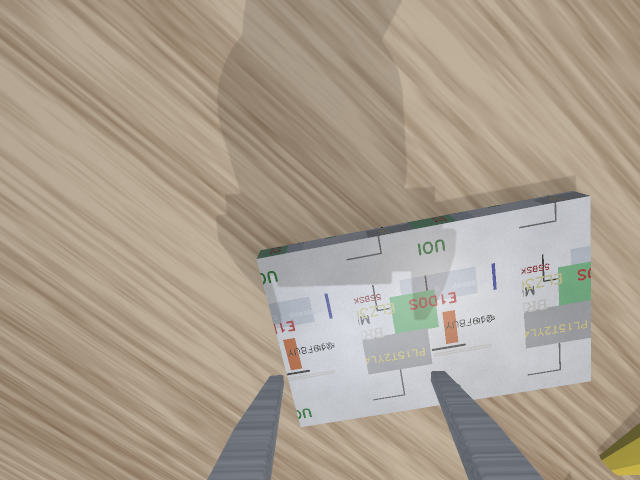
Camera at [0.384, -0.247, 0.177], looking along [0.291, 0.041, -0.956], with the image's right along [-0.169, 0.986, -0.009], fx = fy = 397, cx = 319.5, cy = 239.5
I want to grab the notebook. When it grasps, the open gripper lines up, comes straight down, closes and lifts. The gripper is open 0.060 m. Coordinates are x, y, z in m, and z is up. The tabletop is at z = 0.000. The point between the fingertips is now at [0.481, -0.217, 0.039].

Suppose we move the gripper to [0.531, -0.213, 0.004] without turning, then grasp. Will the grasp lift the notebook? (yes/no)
no

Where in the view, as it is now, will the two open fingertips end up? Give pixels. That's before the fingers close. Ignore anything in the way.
[284, 418] and [397, 415]
